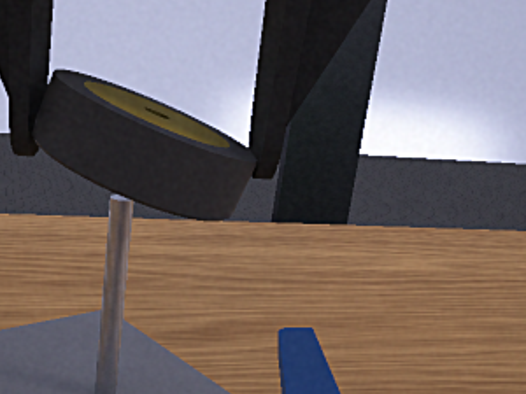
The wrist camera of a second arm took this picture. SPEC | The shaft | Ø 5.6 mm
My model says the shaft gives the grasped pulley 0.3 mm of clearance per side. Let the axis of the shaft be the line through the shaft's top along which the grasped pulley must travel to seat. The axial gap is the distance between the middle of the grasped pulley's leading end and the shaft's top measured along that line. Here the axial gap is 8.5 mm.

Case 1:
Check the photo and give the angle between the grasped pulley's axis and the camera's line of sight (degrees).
78°
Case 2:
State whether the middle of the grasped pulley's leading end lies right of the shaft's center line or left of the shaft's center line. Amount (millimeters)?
Right, 1.9 mm
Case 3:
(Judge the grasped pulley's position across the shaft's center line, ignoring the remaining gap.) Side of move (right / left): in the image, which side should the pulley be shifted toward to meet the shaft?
Left
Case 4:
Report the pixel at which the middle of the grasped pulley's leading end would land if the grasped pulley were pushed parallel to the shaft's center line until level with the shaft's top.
[129, 210]
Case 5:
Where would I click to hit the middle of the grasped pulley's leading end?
[132, 172]
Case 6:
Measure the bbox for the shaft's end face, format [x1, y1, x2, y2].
[110, 194, 134, 200]
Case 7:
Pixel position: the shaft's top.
[122, 197]
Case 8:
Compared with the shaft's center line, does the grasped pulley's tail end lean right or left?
Right
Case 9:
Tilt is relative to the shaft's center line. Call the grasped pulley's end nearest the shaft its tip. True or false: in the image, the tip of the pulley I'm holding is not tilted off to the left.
False
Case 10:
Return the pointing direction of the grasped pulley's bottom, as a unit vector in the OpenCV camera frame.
[-0.39, 0.88, 0.26]
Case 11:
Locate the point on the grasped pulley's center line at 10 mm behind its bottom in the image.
[150, 130]
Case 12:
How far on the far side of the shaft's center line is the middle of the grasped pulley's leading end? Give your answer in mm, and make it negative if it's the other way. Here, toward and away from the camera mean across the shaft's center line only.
-10.6
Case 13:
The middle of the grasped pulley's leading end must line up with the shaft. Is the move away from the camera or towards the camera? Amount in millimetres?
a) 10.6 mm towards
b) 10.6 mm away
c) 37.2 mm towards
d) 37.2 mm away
b
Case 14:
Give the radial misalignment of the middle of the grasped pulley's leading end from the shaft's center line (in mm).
10.8 mm
